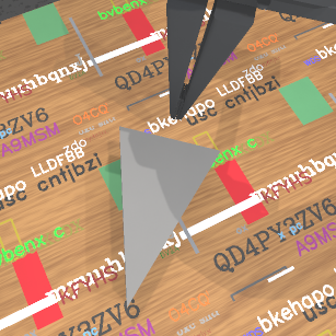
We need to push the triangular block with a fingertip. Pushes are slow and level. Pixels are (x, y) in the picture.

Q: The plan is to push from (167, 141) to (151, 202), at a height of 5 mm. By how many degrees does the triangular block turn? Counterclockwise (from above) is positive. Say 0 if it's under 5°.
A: 0
